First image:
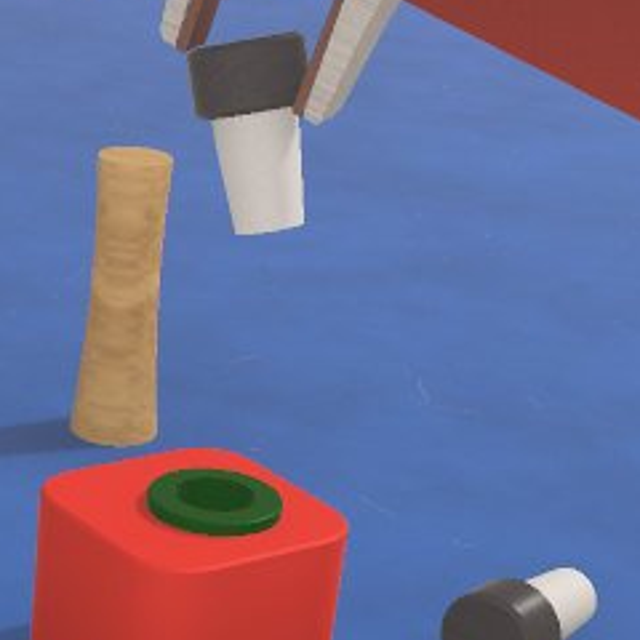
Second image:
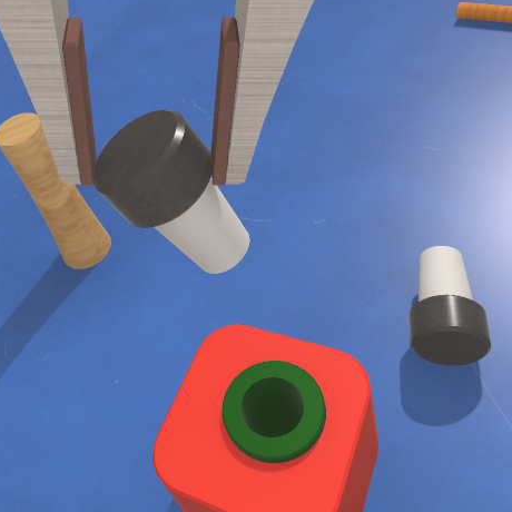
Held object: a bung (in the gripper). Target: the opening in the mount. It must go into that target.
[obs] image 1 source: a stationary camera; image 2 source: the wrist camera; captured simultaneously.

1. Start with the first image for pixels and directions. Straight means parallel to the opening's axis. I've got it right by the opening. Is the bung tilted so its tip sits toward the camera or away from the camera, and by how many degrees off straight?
Tip toward the camera, 10.6°
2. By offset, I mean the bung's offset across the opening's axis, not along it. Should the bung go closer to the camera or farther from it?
Closer
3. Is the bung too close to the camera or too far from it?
Too far
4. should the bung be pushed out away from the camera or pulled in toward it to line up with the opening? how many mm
pulled in toward the camera, 11.0 mm
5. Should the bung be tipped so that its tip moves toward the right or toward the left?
Its tip should move toward the left.
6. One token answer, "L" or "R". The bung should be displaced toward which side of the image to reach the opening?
L
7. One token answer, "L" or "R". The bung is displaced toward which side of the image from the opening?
R
